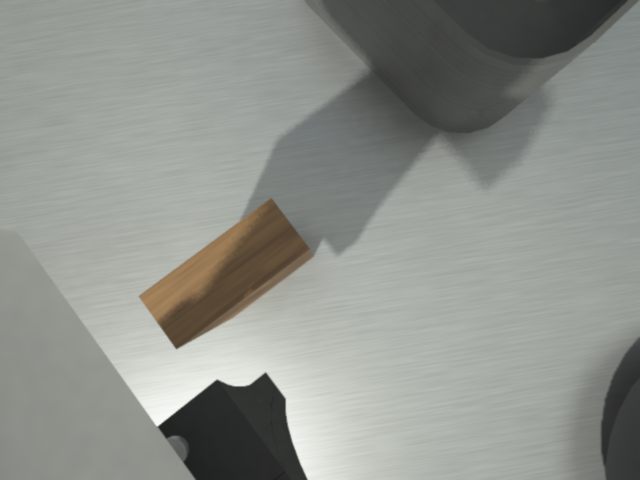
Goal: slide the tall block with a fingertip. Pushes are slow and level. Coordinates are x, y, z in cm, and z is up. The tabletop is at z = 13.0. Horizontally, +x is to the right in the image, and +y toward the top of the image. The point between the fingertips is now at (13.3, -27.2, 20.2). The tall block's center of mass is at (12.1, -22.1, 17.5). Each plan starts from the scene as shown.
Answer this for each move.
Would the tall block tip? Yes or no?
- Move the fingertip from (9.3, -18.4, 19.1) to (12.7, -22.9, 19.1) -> Yes
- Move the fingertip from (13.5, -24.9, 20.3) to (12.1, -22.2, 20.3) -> Yes
